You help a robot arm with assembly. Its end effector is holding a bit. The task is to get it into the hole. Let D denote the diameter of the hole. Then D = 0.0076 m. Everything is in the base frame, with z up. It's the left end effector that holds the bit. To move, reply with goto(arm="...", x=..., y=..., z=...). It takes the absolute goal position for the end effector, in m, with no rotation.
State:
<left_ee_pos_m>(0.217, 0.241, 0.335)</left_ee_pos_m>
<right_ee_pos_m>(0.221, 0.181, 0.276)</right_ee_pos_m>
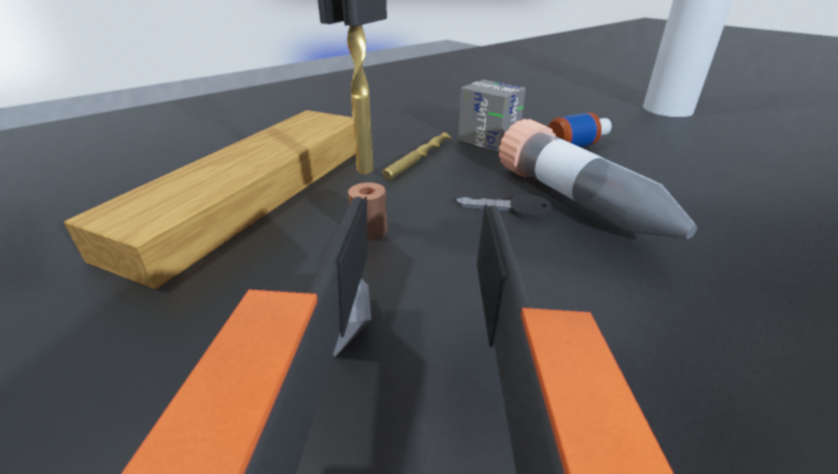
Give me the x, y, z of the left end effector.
(0.217, 0.241, 0.335)

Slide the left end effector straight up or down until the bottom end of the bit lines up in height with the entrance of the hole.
goto(arm="left", x=0.217, y=0.241, z=0.325)
